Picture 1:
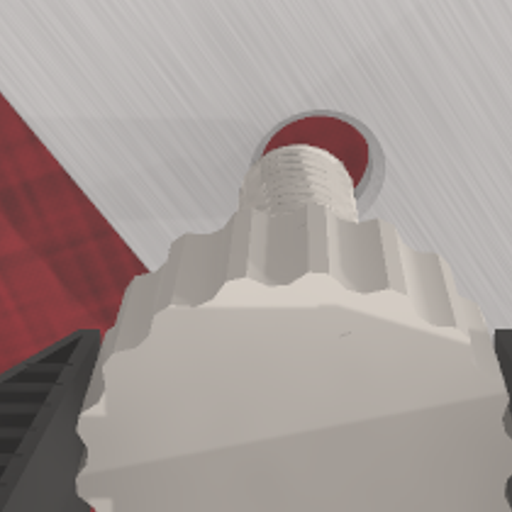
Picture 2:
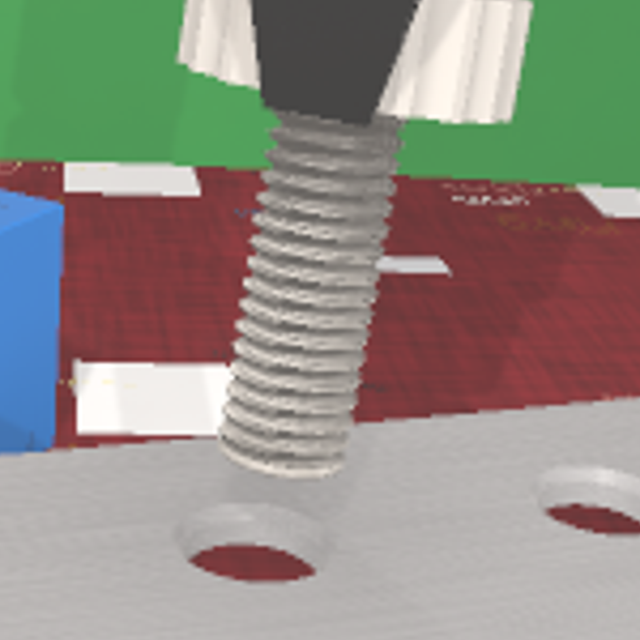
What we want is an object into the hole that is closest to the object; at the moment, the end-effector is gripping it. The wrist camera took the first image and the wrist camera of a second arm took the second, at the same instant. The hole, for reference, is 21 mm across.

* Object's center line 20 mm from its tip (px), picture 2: (302, 329)

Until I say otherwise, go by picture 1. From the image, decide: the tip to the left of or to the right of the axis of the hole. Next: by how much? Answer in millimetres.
5 mm left

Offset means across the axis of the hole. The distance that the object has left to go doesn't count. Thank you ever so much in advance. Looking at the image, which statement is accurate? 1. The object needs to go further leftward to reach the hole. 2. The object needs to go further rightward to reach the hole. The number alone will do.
2
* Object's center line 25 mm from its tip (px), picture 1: (297, 264)
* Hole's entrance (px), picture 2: (254, 540)
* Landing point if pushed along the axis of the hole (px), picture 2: (272, 527)

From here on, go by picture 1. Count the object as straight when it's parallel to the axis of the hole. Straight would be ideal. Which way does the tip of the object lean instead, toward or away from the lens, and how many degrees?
Away from the lens, 5°

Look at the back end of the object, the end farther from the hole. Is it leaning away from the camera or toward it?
Toward it
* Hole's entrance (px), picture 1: (317, 173)
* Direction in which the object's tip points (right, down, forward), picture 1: [0.00, -0.34, 0.94]

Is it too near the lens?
Yes

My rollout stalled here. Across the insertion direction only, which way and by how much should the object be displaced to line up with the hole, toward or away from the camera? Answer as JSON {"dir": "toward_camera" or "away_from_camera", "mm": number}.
{"dir": "away_from_camera", "mm": 3}
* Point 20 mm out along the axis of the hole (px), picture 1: (334, 226)
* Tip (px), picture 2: (279, 456)
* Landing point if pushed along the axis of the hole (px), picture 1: (289, 165)
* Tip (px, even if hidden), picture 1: (297, 196)
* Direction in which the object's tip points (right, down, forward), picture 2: [-0.14, 0.94, 0.30]
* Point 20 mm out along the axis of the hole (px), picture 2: (266, 420)

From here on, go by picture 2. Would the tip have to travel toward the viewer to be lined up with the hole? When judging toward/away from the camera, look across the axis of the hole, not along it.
Yes
